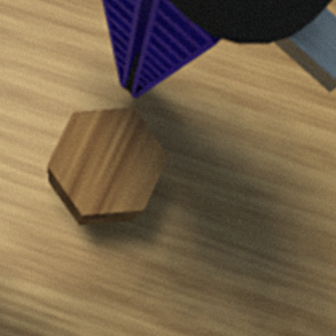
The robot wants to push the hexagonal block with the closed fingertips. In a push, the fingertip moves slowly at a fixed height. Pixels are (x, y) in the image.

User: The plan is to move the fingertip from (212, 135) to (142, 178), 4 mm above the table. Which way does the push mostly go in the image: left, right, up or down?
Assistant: left

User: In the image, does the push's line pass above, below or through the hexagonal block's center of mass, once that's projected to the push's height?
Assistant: Below it

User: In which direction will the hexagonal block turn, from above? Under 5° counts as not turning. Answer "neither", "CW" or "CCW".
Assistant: CW
